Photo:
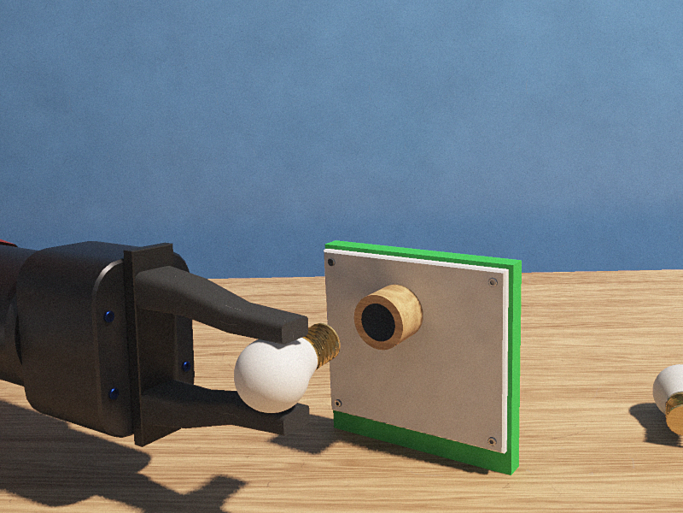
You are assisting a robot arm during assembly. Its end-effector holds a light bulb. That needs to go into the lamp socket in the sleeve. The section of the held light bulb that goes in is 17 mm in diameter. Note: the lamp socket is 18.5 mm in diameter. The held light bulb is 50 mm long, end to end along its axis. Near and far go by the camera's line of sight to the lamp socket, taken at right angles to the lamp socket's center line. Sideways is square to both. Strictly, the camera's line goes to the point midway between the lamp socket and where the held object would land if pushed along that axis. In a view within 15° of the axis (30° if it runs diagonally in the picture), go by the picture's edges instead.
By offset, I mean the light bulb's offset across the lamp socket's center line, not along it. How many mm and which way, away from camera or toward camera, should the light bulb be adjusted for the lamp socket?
2 mm toward the camera.

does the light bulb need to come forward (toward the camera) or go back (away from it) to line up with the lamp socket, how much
forward, 2 mm

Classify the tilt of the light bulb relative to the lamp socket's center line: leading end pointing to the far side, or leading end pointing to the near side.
near side

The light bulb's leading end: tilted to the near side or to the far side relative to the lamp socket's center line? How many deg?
3 degrees to the near side

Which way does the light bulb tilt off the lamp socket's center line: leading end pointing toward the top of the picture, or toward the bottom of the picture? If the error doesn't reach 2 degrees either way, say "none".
up

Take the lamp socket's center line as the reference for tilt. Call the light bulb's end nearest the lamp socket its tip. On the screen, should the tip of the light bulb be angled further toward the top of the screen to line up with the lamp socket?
No
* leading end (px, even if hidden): (325, 340)
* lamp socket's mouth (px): (378, 322)
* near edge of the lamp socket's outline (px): (392, 314)
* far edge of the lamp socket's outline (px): (364, 329)
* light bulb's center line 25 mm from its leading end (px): (288, 363)
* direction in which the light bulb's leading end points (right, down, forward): [0.57, -0.29, 0.77]
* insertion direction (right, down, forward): [0.56, -0.22, 0.80]
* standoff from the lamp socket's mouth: 36 mm
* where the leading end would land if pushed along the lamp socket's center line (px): (370, 316)
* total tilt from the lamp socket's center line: 5 degrees
